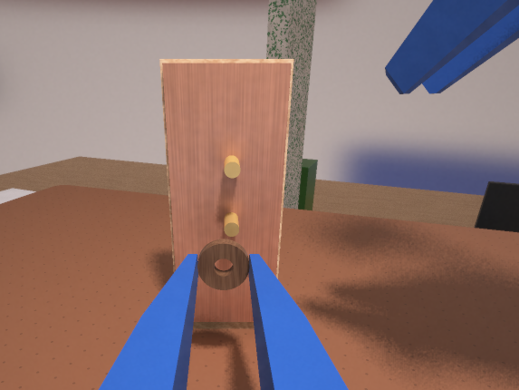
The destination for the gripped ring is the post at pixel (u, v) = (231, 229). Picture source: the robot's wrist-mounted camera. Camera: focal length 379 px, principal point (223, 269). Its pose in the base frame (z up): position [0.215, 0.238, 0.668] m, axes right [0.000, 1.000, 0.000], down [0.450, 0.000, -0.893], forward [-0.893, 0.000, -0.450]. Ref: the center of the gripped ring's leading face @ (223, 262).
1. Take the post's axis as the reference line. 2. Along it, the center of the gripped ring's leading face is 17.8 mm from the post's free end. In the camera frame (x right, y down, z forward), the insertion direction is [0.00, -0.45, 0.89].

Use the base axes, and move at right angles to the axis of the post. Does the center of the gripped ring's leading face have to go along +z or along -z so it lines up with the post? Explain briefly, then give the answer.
Move right ≈ 4.5 mm, along [0.00, 1.00, 0.03]
Move farther from the camera ≈ -9.7 mm, along [0.00, 0.03, -1.00]
z: 4.5 × 0.03 + -9.7 × -1.0 = 9.8 mm
=> +z

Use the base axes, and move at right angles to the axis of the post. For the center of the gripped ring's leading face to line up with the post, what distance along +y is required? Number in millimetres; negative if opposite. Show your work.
Move right ≈ 4.5 mm, along [0.00, 1.00, 0.03]
Move farther from the camera ≈ -9.7 mm, along [0.00, 0.03, -1.00]
y: 4.5 × 1.0 + -9.7 × 0.03 = 4.2 mm
=> 4.2

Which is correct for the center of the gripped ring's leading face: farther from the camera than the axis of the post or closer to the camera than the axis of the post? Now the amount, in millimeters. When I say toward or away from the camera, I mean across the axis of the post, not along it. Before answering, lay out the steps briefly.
Leading end at (223, 262), post at (231, 229)
Gap along the axis ≈ 17.8 mm
Pushed straight on, it lands at (223, 247)
Its miss has a component of 17.4 px farther from the camera
Scale that way ≈ 1.8 px/mm
Offset = 17.4 / 1.8 = 9.7 mm
=> farther, 9.7 mm

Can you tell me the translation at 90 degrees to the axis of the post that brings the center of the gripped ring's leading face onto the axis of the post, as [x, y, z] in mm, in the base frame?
[0.0, 4.2, 9.8]

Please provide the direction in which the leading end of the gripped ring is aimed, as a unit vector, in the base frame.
[-1.00, 0.01, 0.00]

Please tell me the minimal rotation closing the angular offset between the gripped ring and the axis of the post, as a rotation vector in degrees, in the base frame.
[0, 0, 1]

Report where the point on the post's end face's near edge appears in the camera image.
(231, 222)

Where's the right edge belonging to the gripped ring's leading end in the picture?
(248, 261)

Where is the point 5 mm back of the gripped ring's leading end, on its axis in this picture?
(223, 266)

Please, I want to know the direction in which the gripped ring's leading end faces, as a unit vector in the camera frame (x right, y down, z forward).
[0.01, -0.45, 0.89]
